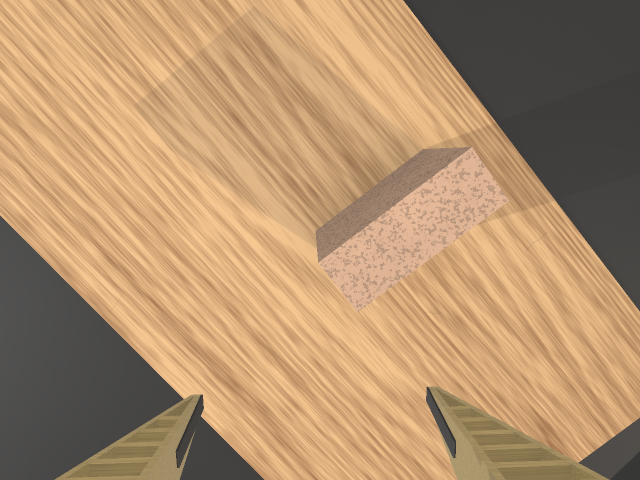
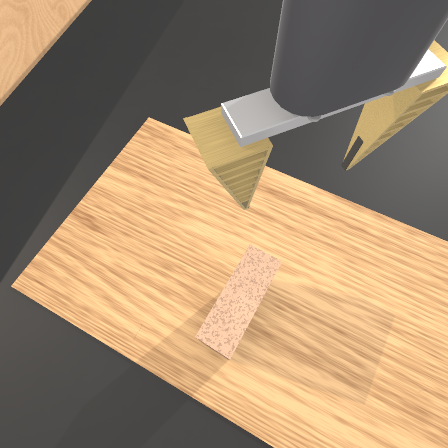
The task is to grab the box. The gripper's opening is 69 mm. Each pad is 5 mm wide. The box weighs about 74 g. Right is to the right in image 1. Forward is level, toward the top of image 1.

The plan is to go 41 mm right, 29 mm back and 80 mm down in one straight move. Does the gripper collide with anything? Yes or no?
No
